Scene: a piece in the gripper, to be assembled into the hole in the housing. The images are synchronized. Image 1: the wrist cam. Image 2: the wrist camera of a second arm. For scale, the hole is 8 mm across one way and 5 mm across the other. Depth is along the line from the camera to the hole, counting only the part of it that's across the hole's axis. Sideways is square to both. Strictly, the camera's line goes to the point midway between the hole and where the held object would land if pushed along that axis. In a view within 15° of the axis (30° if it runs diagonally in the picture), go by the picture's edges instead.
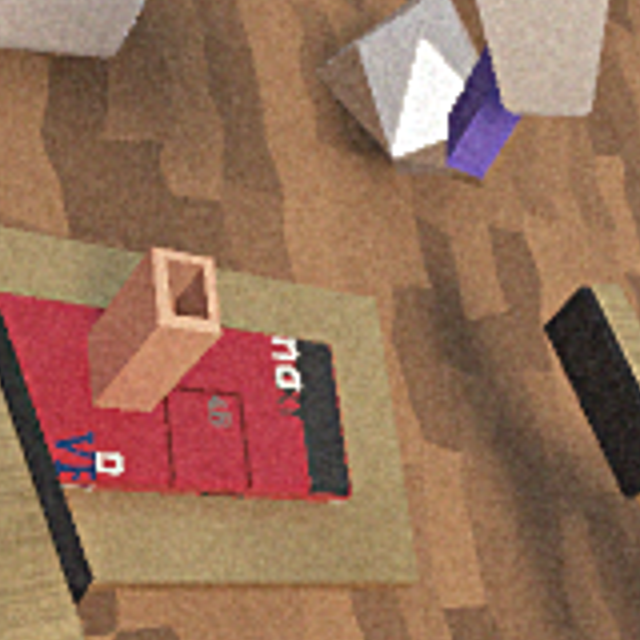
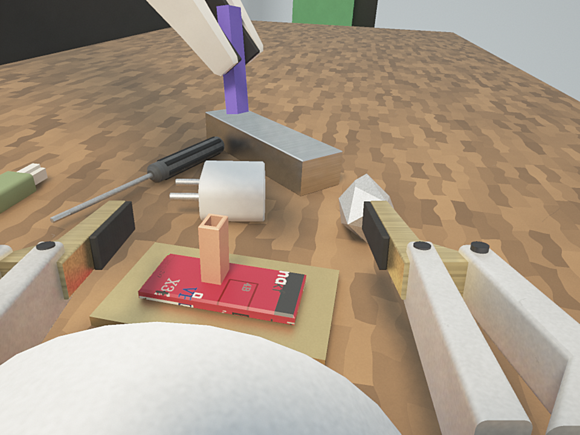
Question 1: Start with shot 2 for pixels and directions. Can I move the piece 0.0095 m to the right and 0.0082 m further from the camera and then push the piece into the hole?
No. That move goes the wrong way. Swing the piece's tail end 4° to the right and 10° nearer to the camera, pivoting on its tip. Twist it 13° anticlockwise, as seen from its tail end. Shift the piece 0.0095 m to the left and 0.0082 m further from the camera. Then slide it straight in.
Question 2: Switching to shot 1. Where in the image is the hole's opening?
(187, 289)
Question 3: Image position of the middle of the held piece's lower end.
(463, 147)
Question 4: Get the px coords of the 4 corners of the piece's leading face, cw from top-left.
(445, 117), (480, 131), (482, 178), (445, 164)
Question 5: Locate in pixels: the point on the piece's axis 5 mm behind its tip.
(484, 112)
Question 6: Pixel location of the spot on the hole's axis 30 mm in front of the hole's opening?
(294, 159)
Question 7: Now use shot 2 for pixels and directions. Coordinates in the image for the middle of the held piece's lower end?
(237, 112)
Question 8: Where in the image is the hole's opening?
(213, 220)
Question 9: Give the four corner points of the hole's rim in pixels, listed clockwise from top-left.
(210, 215), (223, 217), (216, 226), (203, 225)
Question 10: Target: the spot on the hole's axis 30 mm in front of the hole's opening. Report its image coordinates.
(210, 147)
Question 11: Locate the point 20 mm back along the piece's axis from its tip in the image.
(232, 47)
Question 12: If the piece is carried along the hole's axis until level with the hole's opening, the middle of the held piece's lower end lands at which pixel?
(238, 230)
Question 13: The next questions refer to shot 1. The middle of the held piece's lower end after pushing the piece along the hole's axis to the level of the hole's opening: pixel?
(276, 335)
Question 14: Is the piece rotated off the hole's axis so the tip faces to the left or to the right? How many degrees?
11° right
